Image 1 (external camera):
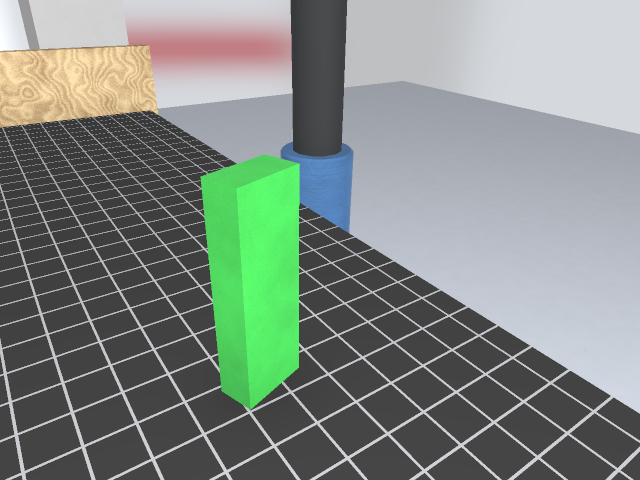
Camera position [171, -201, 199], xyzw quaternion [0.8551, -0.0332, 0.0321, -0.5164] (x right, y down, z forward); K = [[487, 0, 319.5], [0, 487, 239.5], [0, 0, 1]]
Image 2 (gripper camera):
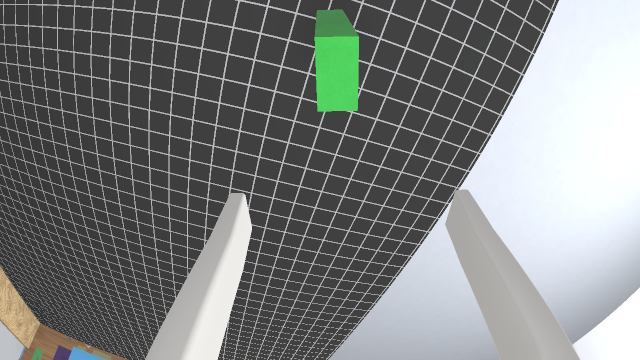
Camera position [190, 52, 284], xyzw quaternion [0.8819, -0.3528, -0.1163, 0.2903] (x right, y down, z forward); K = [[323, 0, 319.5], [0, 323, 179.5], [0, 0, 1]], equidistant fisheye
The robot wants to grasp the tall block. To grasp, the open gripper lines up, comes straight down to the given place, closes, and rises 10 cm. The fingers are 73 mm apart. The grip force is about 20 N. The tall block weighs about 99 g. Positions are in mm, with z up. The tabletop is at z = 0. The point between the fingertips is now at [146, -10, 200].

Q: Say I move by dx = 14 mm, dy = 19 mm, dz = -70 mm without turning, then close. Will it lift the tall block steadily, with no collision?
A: No

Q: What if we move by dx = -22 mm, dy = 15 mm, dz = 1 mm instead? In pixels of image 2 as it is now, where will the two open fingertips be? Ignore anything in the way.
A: [184, 222] and [379, 221]

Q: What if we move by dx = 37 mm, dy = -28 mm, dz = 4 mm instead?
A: [382, 209] and [554, 202]
